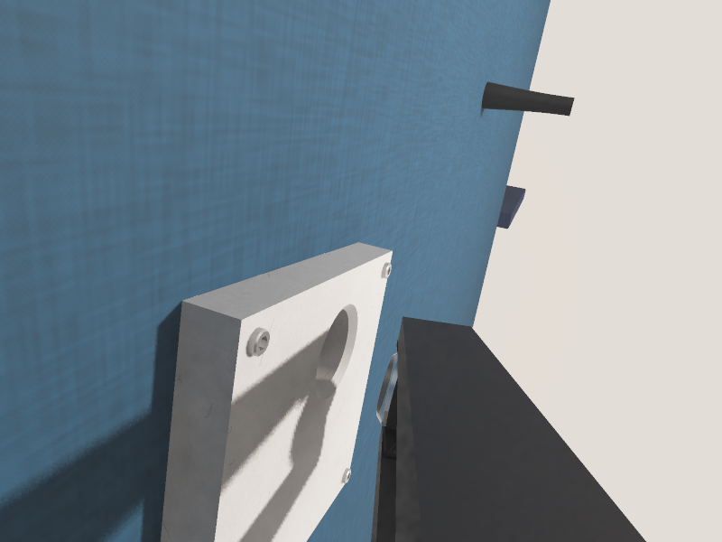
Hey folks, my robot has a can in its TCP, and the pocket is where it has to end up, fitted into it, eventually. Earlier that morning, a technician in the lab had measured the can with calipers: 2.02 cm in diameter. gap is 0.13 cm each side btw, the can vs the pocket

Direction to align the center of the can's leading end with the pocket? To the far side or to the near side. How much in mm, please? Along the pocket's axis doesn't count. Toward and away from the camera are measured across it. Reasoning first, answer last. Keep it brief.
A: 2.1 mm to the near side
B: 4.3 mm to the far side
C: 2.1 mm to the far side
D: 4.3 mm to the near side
Leading end at (385, 384), pocket at (338, 352)
Gap along the axis ≈ 14.5 mm
Pushed straight in, it lands at (335, 367)
Its miss has a component of 2.3 px to the far side
Scale that way ≈ 1.1 px/mm
Offset = 2.3 / 1.1 = 2.1 mm
Answer: A
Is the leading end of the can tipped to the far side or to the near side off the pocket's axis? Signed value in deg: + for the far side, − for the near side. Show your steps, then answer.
Leading end at (385, 384)
10 mm back along its center line: (422, 395)
If it were straight, that would be at (422, 396)
The difference has a component of 0.5 px to the far side
At about 0.49 px/mm, that's 0.5 / 0.49 = 1.0 mm
Its tail end leans asin(1.0 / 10) = 6° that way, so its leading end points to the near side
Answer: -6
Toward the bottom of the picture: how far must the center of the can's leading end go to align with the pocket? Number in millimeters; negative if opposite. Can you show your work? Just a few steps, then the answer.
Leading end at (385, 384), pocket at (338, 352)
Gap along the axis ≈ 14.5 mm
Pushed straight in, it lands at (335, 367)
Its miss has a component of 15.7 px toward the bottom of the picture
Scale that way ≈ 3.76 px/mm
Offset = 15.7 / 3.76 = 4.2 mm
Answer: -4.2
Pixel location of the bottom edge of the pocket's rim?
(324, 393)
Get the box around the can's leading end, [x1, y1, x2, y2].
[376, 354, 394, 414]
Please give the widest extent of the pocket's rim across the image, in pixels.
86 px
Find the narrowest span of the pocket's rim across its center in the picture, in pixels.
25 px
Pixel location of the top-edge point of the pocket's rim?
(351, 312)
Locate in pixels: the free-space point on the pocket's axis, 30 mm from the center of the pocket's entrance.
(446, 387)
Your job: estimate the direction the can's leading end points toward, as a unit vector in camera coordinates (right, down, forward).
[-0.95, -0.25, 0.21]
